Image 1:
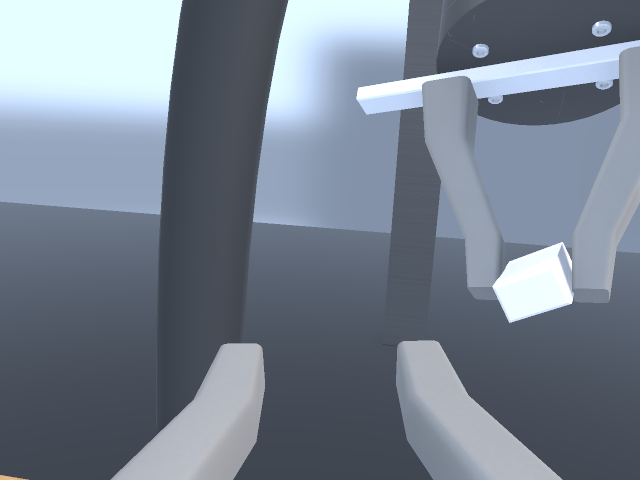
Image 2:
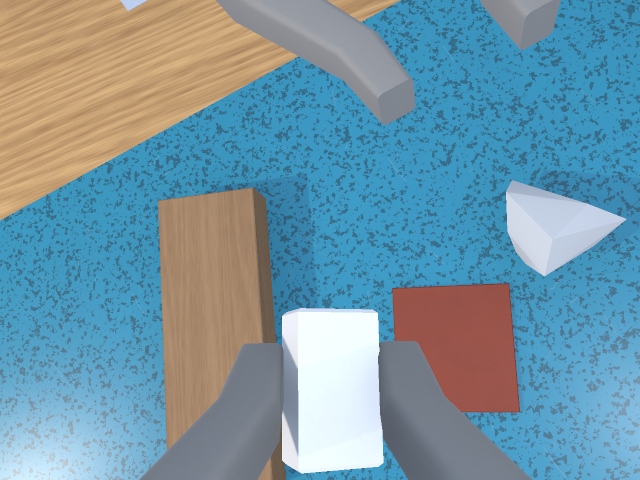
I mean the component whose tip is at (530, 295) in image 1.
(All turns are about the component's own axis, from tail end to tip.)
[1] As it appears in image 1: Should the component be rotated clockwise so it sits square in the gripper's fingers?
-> Yes
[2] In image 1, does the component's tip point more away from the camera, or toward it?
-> Toward
